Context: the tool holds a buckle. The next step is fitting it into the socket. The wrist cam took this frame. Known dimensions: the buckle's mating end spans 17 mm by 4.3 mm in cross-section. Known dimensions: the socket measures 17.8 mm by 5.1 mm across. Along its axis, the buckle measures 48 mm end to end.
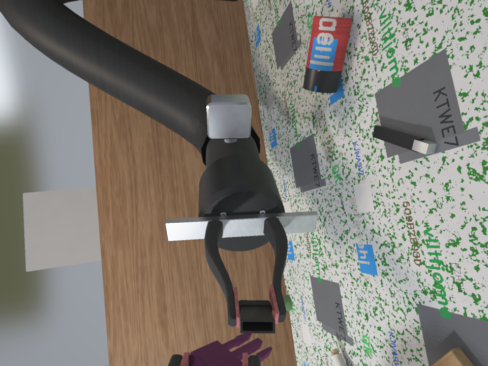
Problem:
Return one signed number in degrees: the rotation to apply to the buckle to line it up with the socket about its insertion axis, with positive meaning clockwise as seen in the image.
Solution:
-24

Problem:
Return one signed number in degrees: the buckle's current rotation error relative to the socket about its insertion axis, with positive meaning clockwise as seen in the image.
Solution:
24

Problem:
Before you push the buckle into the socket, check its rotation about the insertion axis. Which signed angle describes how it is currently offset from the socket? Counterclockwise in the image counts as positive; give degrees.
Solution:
-24°

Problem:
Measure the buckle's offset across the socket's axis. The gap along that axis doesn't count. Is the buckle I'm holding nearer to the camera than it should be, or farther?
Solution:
It's farther than it should be.

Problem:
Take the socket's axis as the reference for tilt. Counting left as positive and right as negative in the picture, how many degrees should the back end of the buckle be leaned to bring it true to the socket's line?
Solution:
-31°

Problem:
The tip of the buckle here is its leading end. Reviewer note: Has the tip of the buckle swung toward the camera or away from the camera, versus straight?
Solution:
The tip has swung 10° away from the camera.
